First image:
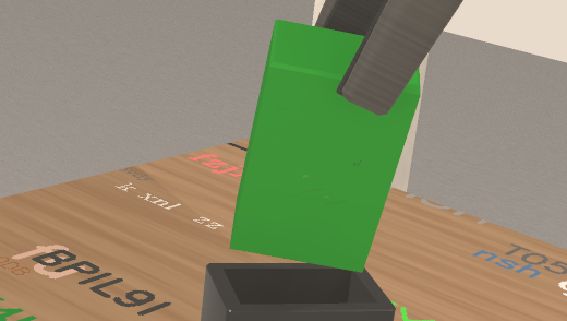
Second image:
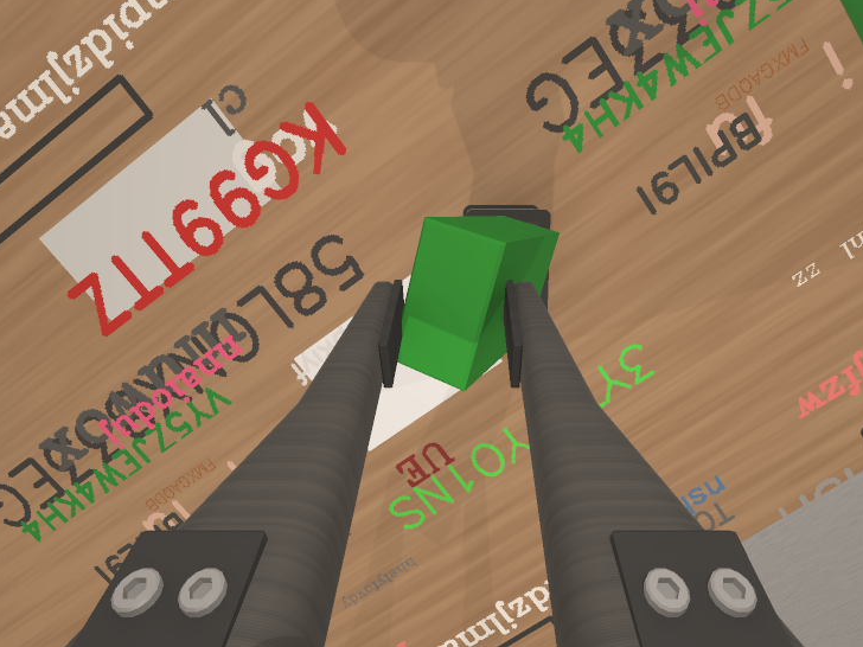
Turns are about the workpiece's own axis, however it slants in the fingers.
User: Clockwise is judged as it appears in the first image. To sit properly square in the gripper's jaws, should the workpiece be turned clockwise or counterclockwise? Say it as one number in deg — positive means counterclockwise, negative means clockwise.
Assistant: 16
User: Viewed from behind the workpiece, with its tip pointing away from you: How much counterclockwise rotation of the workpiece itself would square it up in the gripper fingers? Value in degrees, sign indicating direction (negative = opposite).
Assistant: 16
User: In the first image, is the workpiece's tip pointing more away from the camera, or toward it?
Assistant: away
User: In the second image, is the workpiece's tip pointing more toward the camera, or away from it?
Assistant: away
